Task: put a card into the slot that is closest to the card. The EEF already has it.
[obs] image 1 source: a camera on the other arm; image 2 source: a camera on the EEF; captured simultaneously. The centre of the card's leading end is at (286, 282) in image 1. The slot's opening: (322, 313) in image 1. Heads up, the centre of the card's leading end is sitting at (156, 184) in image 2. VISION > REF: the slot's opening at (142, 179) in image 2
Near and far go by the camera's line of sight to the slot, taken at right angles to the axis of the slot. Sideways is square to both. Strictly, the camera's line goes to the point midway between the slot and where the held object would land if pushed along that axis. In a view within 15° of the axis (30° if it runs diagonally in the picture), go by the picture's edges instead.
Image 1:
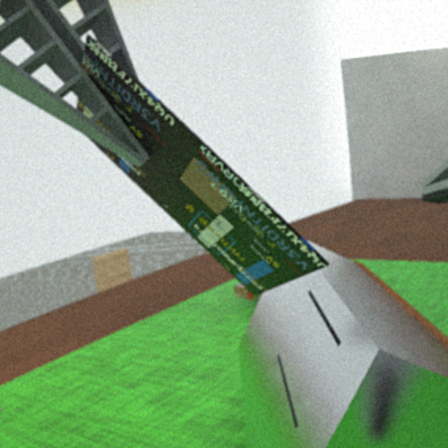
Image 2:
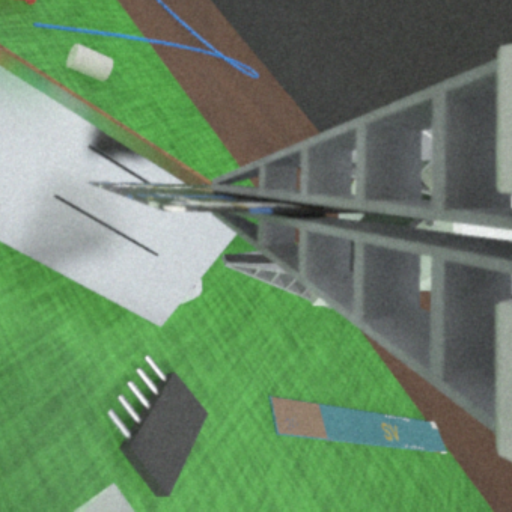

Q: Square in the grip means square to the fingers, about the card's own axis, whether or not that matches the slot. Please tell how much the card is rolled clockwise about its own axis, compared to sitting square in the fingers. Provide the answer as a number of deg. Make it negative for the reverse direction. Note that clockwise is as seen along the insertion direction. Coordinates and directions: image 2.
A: 0
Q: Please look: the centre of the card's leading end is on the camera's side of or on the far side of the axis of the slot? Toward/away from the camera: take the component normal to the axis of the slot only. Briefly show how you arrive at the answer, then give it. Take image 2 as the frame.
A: Image 2: tip at (156, 184), slot at (142, 179)
Image 1: tip at (286, 282), slot at (322, 313)
Let g be the gap along the axis, d the offset away from image 2's camera, and s the offset to the right in image 2
s ≈ 4.5 mm
In image 2 it looks 3.8 mm out along the axis: 0.39 g + 0.92 d - 0.03 s = 3.8
In image 1 it looks 13.2 mm out along the axis: 0.96 g - 0.2 d - 0.19 s = 13.2
Solving: g = 14.3 mm, d = -1.8 mm
Answer: Camera's side
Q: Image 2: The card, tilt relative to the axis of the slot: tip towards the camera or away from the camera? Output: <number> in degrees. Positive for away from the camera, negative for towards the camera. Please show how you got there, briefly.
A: Tip at (156, 184)
50 mm back along its center line: (213, 195)
If it were straight, that would be at (188, 251)
The difference has a component of 36.2 px towards the camera
At about 3.19 px/mm, that's 36.2 / 3.19 = 11.3 mm
Its rear end leans asin(11.3 / 50) = 13° that way, so its tip points away from the camera
Answer: 13
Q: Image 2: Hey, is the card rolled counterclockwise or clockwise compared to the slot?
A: Counterclockwise
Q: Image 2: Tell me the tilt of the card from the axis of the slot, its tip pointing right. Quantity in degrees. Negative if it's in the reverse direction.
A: -15
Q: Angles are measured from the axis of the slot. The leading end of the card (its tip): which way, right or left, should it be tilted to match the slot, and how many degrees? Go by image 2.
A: Right, 15°
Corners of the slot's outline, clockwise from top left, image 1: (310, 289), (340, 340), (337, 346), (308, 293)
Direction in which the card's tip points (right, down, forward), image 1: [0.71, 0.67, 0.20]
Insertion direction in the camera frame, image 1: [0.90, 0.39, 0.21]
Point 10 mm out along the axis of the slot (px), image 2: (145, 188)
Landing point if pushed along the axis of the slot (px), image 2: (150, 171)
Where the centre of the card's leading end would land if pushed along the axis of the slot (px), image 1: (329, 301)
